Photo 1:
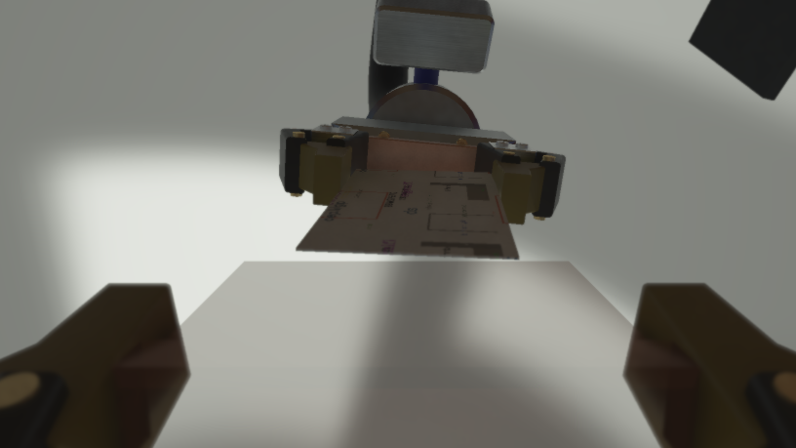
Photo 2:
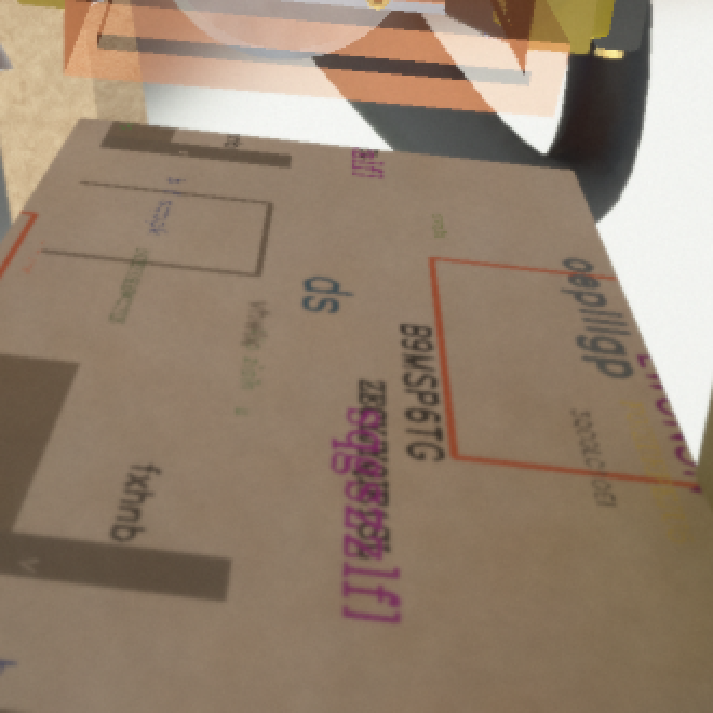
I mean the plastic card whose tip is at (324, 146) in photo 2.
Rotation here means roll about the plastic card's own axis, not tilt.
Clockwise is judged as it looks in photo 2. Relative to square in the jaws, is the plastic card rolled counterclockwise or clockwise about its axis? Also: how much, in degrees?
5 degrees clockwise
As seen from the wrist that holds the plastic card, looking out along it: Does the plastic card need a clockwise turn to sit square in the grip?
No
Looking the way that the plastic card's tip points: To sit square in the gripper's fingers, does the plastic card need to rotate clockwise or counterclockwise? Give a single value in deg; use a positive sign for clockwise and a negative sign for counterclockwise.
-5
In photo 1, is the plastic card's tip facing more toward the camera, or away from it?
Toward
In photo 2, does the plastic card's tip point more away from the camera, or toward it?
Away
